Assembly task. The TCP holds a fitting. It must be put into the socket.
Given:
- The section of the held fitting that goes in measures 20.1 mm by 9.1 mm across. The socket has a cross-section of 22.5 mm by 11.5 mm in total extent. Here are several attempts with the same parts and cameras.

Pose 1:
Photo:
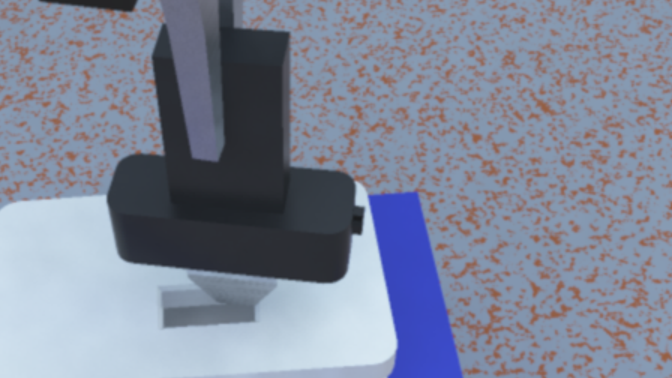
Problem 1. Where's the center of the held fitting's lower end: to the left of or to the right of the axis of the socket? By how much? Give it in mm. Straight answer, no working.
Right, 7 mm

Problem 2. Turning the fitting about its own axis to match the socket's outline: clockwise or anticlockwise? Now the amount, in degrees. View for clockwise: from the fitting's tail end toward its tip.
Anticlockwise, 14 degrees

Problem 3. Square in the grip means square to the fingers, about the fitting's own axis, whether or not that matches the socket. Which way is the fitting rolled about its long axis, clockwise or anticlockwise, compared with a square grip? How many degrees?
Anticlockwise, 4 degrees

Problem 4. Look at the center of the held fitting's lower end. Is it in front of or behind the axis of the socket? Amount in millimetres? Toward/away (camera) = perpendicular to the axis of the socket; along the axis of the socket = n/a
In front, 3 mm
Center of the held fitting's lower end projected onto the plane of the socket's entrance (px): (237, 310)
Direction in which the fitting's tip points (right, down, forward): [0.07, 0.58, 0.81]
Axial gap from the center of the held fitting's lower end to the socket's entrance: 4 mm

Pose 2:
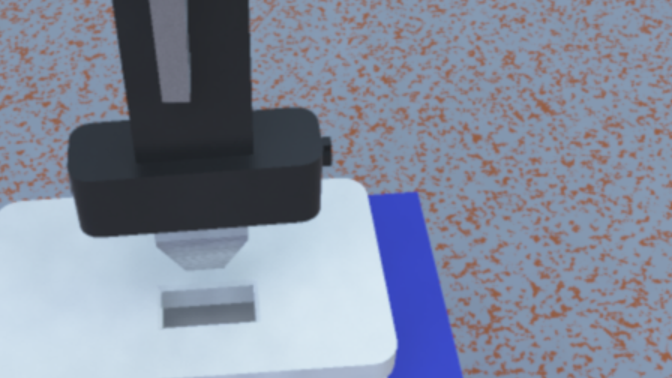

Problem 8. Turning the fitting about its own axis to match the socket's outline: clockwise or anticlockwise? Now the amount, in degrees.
0 degrees

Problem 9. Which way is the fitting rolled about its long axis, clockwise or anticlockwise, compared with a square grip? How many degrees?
Anticlockwise, 4 degrees

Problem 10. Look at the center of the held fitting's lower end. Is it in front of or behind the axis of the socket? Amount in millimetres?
In front, 1 mm
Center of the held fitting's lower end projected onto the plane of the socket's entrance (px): (208, 306)
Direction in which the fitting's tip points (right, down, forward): [0.06, 0.61, 0.79]
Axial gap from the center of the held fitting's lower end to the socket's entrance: 15 mm

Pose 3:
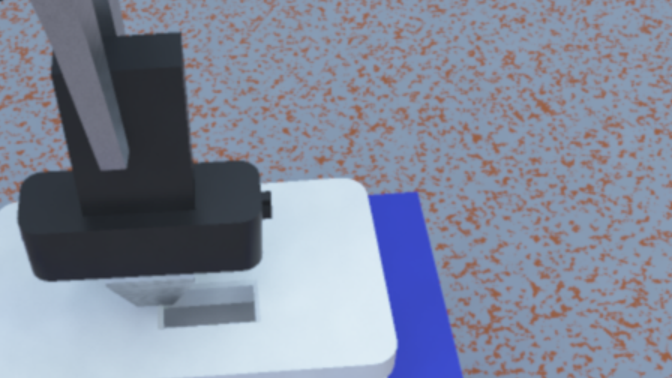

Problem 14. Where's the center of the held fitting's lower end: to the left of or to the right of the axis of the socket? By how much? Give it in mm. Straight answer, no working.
Left, 12 mm

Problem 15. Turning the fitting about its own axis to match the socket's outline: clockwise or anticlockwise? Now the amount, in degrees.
Anticlockwise, 1 degree

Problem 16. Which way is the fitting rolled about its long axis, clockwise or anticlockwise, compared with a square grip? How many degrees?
Anticlockwise, 6 degrees
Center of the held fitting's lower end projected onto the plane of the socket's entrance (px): (156, 307)
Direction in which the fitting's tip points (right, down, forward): [0.06, 0.57, 0.82]
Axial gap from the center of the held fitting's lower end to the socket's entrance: 3 mm

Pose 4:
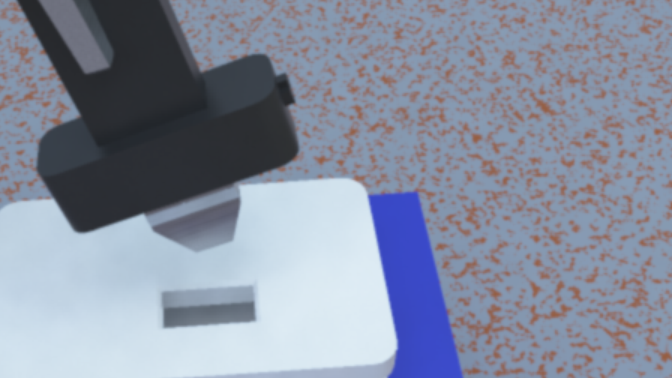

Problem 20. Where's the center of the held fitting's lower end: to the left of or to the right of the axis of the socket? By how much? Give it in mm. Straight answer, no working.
Right, 3 mm

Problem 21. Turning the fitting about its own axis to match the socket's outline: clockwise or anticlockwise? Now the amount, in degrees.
Clockwise, 2 degrees

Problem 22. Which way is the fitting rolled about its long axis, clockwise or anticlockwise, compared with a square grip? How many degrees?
Anticlockwise, 8 degrees

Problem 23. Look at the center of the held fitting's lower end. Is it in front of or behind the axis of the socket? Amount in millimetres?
0 mm
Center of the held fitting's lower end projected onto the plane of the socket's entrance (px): (218, 303)
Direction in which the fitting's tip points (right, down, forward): [0.36, 0.64, 0.68]
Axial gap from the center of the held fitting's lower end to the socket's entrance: 22 mm

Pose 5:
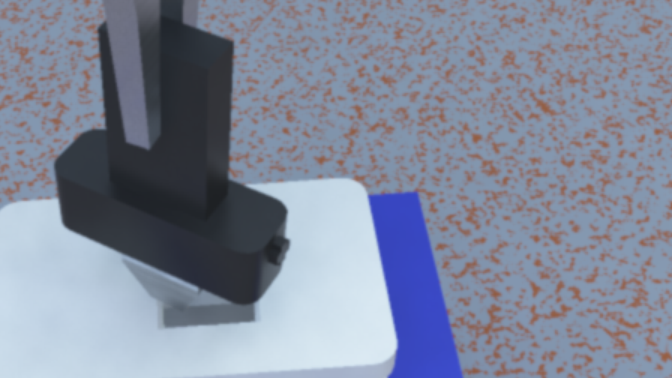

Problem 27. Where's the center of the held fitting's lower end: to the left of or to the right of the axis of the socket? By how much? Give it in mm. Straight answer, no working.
Left, 9 mm

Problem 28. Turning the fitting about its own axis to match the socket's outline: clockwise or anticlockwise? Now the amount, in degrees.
Anticlockwise, 33 degrees

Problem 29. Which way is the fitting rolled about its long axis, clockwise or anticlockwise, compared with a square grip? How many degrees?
Clockwise, 6 degrees

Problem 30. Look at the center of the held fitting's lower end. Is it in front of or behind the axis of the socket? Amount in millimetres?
0 mm
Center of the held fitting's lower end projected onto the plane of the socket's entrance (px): (172, 307)
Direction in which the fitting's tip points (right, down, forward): [-0.01, 0.62, 0.78]
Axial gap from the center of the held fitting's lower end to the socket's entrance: 3 mm

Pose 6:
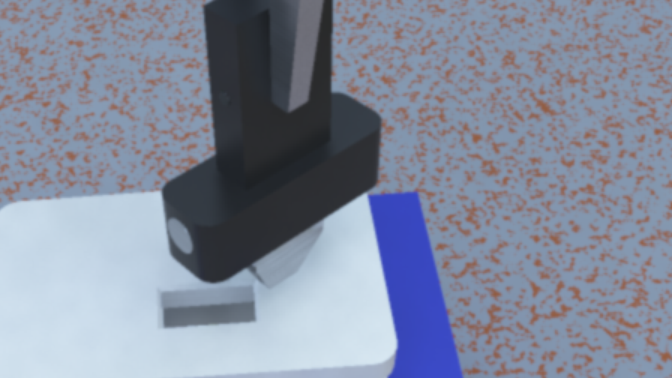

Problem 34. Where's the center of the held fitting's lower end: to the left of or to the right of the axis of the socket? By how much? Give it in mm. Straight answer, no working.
Right, 17 mm

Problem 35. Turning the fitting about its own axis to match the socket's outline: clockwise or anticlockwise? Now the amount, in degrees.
Clockwise, 36 degrees

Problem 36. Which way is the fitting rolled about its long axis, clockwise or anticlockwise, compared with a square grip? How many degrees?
0 degrees

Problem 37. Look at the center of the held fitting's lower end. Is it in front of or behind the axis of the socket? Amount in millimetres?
Behind, 2 mm
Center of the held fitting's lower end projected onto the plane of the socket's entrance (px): (278, 295)
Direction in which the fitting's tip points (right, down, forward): [0.08, 0.66, 0.75]
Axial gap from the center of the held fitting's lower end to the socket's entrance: 7 mm

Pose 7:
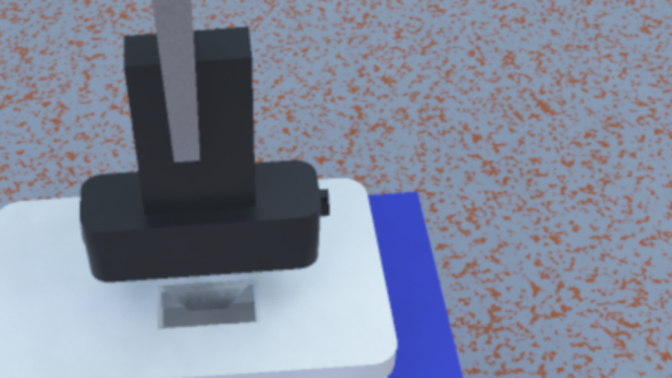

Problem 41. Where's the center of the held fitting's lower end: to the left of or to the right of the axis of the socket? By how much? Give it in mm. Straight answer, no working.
0 mm

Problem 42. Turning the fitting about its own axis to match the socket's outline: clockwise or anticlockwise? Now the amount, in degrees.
0 degrees

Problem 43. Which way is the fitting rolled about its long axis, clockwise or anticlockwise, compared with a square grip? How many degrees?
0 degrees

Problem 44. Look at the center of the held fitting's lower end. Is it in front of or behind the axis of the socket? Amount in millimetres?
0 mm
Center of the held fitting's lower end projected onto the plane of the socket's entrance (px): (208, 303)
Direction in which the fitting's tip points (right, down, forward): [0.06, 0.61, 0.79]
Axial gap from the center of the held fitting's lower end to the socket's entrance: 0 mm

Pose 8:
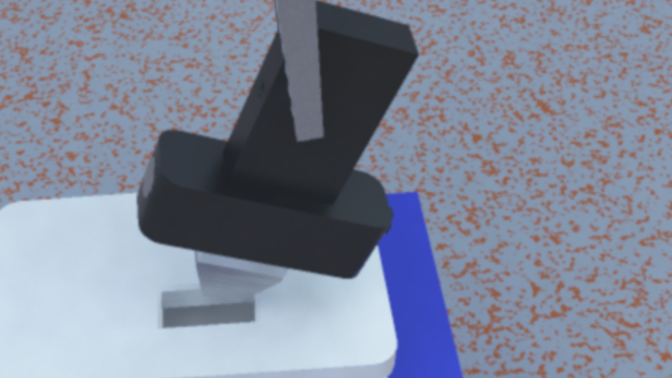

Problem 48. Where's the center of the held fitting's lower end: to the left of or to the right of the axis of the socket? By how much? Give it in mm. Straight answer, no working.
Right, 3 mm

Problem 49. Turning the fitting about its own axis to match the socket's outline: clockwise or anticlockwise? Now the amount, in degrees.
Clockwise, 2 degrees

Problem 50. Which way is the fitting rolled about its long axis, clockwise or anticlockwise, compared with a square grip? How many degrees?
0 degrees

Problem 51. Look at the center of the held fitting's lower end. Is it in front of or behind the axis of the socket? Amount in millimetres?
In front, 5 mm
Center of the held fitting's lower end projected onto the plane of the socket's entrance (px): (221, 318)
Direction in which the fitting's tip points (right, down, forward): [-0.32, 0.63, 0.71]
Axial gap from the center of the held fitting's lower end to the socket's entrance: 9 mm
